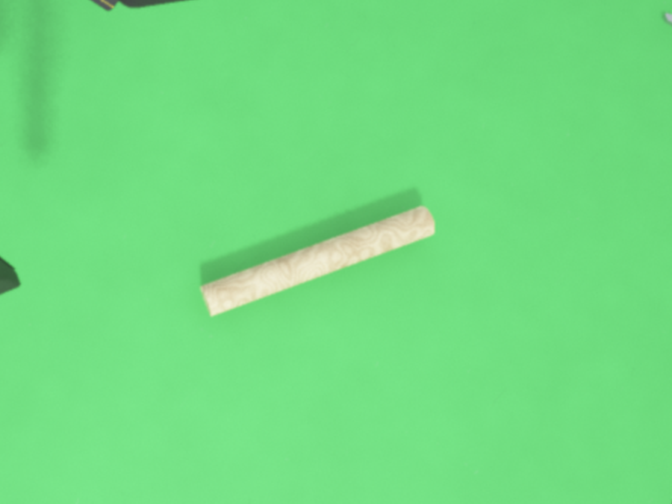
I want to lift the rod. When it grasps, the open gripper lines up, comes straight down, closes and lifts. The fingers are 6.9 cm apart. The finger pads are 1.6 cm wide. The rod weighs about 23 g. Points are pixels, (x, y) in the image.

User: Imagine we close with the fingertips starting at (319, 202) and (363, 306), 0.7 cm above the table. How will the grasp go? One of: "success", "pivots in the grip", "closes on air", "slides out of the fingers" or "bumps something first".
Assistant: success
